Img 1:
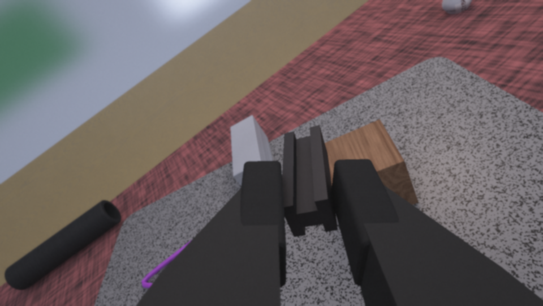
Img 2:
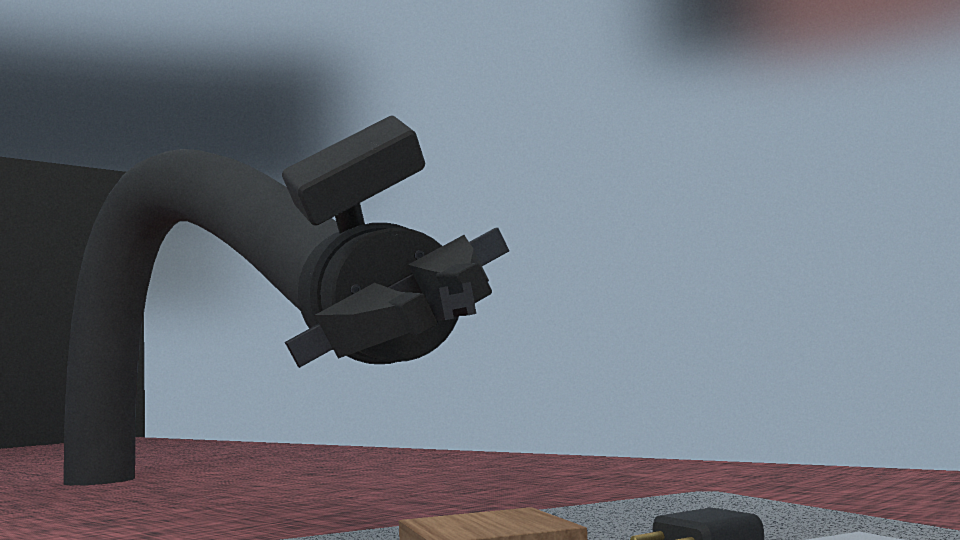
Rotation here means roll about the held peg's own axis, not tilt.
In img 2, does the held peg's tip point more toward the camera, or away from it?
Toward
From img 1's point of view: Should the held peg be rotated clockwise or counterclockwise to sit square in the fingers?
Clockwise
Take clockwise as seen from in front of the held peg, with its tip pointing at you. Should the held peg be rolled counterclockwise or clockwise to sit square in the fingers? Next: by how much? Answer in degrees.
Counterclockwise, 18°
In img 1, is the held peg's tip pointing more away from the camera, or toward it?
Away
